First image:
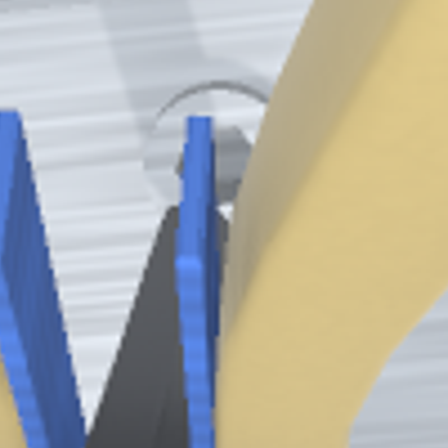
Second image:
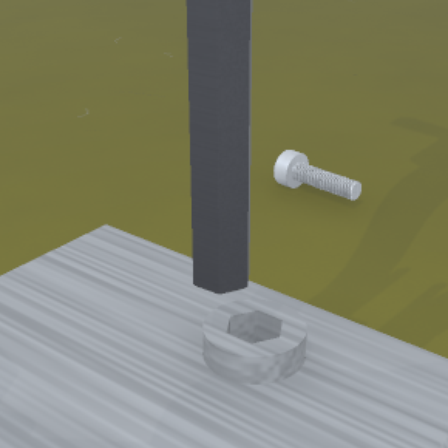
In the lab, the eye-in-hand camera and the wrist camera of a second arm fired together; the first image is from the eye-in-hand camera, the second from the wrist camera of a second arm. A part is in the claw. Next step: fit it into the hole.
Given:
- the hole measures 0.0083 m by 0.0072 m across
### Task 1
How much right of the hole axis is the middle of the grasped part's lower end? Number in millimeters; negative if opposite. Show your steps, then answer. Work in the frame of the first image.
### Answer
Leading end at x=196, y=240, hole at x=219, y=166
Gap along the axis ≈ 8.4 mm
Pushed straight in, it lands at x=202, y=216
Its miss has a component of 17.0 px left
Scale that way ≈ 10.81 px/mm
Offset = 17.0 / 10.81 = 1.6 mm
Answer: -1.6
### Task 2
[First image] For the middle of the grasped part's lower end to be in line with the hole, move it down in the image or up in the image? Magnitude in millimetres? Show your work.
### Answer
Leading end at x=196, y=240, hole at x=219, y=166
Gap along the axis ≈ 8.4 mm
Pushed straight in, it lands at x=202, y=216
Its miss has a component of 49.9 px down in the image
Scale that way ≈ 10.61 px/mm
Offset = 49.9 / 10.61 = 4.7 mm
Answer: 4.7 mm up
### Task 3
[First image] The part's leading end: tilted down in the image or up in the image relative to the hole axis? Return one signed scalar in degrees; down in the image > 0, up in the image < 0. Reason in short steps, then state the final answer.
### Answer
Leading end at x=196, y=240
30 mm back along its center line: x=167, y=356
If it were straight, that would be at x=168, y=353
The difference has a component of 2.2 px down in the image
At about 13.35 px/mm, that's 2.2 / 13.35 = 0.2 mm
Its tail end leans asin(0.2 / 30) = 0° that way
Answer: 0
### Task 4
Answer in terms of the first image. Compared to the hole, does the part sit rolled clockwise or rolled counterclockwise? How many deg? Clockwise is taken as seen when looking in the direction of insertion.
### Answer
3° counterclockwise
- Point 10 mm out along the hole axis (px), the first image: x=213, y=192
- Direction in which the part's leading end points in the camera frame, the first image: [0.07, -0.37, 0.93]
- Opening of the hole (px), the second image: x=254, y=326
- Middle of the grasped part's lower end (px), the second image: x=221, y=280
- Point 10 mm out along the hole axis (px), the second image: x=256, y=261
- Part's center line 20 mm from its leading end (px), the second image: x=220, y=134
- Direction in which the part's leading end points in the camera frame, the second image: [0.00, 0.89, 0.45]
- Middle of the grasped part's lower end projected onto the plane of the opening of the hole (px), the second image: x=221, y=335
